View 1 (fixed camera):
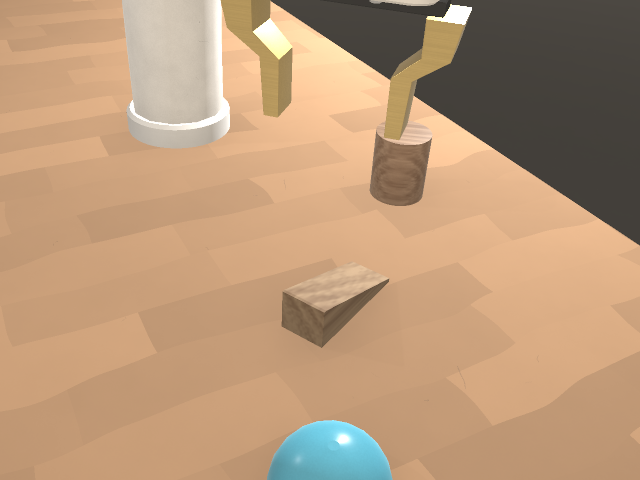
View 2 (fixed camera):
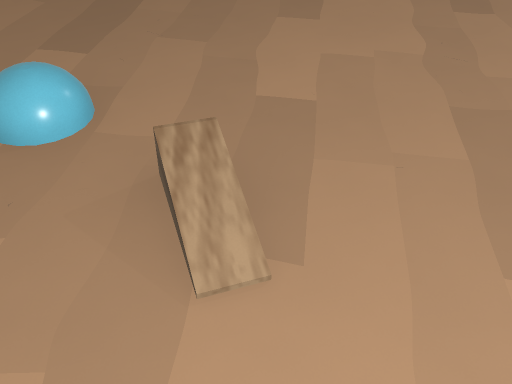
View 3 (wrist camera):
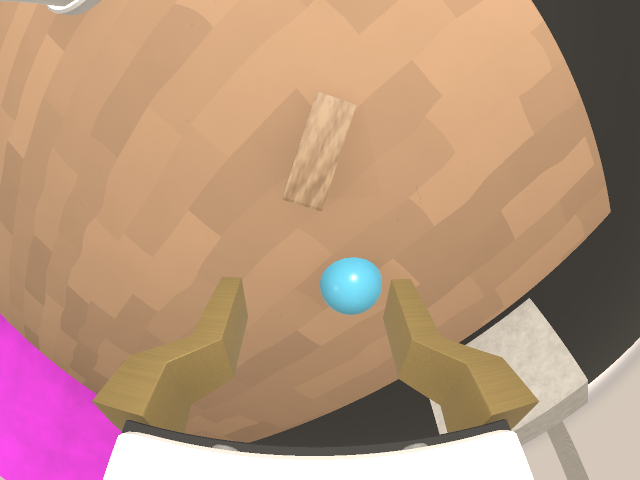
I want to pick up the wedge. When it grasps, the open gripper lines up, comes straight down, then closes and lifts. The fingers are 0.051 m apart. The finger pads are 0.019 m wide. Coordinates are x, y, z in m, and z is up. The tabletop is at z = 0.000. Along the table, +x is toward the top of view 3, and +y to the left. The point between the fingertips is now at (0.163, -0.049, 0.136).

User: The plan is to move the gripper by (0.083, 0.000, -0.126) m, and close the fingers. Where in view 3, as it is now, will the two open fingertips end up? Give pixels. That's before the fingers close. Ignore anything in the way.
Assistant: (275, 70) and (352, 71)

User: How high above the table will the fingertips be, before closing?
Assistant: 0.009 m

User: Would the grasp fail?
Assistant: Yes
